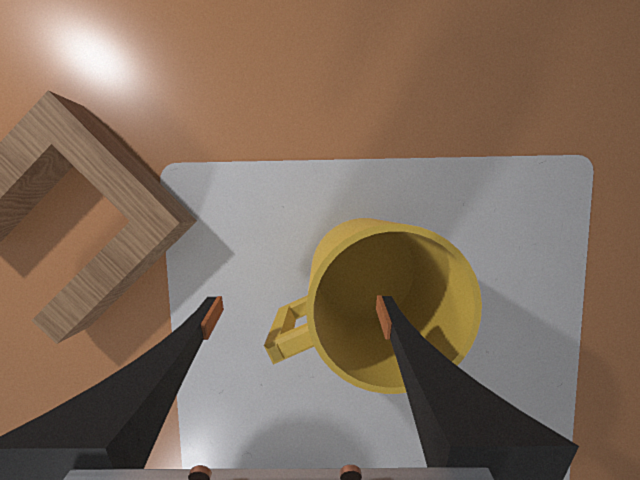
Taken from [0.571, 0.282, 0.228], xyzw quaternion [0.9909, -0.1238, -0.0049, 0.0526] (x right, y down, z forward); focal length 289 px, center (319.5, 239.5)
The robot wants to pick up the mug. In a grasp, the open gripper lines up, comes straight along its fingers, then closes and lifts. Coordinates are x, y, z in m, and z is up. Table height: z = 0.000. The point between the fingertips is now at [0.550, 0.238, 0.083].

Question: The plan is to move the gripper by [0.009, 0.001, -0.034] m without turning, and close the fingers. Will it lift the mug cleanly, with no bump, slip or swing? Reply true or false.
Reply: true

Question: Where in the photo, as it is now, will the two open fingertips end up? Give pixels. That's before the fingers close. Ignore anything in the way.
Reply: [254, 280] and [379, 279]

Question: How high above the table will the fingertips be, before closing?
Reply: 0.049 m
